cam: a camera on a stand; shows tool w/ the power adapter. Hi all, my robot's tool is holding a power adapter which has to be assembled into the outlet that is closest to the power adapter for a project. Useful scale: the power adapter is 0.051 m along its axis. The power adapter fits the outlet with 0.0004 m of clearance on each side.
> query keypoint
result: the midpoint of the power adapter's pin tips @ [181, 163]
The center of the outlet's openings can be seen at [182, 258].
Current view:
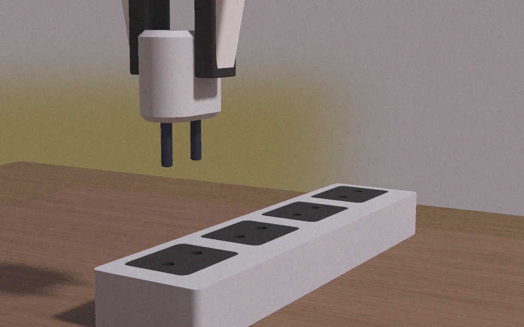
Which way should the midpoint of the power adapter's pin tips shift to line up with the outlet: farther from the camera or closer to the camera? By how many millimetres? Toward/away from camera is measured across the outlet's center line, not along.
0.3 mm closer
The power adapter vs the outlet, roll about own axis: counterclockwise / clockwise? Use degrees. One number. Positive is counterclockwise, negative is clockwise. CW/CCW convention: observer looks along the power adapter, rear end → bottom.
0
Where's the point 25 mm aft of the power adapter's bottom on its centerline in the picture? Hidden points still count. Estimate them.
[181, 99]
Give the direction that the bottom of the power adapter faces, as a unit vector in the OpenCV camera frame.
[0.00, 0.99, 0.16]
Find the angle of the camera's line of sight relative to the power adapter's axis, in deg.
81
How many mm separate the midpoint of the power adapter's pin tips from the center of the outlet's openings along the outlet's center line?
38.4 mm
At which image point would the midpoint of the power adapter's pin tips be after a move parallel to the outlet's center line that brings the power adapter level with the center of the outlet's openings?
[182, 258]
